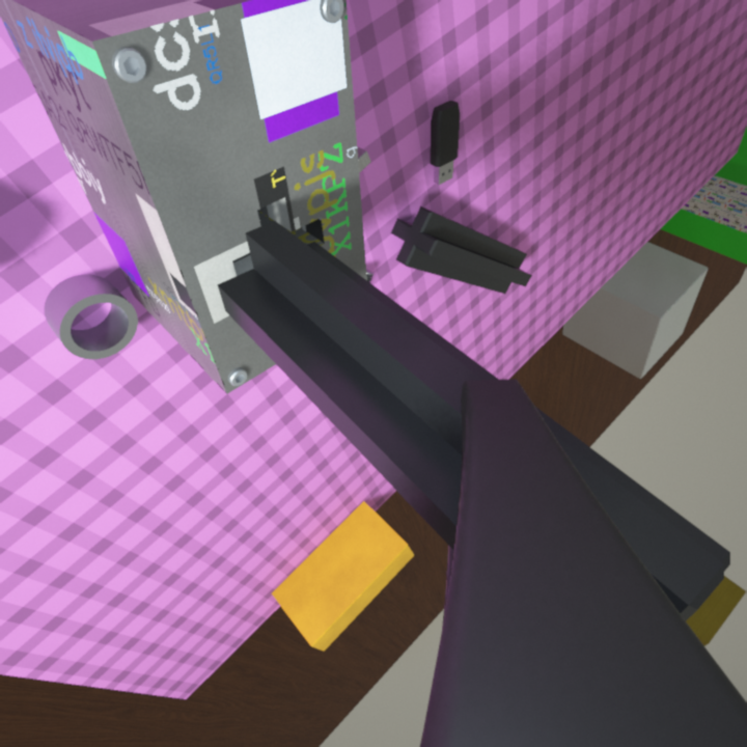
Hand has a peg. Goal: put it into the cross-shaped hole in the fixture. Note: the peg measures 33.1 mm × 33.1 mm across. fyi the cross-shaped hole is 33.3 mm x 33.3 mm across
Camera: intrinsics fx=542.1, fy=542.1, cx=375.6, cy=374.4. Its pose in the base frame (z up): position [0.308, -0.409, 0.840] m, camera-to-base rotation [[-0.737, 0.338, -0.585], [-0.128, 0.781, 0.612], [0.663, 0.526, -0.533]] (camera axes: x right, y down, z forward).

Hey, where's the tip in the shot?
[268, 273]
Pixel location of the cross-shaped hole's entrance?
[281, 251]
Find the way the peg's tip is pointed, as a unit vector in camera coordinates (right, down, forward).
[-0.62, -0.55, 0.56]
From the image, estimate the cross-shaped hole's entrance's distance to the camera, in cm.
17.8 cm
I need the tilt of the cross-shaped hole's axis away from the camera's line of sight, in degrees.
42°
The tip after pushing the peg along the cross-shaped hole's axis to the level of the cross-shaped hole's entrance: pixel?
[256, 264]
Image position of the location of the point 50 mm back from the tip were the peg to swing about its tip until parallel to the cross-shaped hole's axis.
[379, 358]
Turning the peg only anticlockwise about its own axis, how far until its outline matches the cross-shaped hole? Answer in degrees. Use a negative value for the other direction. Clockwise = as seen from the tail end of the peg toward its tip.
+1
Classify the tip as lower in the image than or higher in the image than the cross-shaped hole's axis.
lower
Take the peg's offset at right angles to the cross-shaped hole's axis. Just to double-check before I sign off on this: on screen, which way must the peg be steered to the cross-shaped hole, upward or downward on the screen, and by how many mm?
Upward, 7.7 mm
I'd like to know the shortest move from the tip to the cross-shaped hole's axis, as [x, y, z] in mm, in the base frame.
[-9.2, -2.1, 0.0]
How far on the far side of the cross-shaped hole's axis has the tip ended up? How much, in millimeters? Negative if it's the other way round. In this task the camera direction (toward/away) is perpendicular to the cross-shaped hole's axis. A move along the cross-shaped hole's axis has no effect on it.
-5.4
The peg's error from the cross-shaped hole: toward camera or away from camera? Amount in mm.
Toward camera, 5.4 mm.
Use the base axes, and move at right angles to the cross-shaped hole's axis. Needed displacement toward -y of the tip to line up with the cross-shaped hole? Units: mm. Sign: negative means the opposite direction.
+2.1
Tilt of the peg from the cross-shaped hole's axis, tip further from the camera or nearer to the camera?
further
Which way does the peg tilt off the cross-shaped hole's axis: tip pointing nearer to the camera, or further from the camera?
further
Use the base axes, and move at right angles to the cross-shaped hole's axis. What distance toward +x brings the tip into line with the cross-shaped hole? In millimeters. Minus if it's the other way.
-9.2
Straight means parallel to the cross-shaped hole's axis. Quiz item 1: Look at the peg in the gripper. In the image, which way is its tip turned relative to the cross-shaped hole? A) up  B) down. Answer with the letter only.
A
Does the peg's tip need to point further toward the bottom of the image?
Yes
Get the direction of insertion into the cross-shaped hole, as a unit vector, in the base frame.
[0.00, 0.00, -1.00]
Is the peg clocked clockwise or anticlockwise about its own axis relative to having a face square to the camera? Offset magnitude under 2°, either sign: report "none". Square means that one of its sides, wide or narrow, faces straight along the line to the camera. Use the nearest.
clockwise
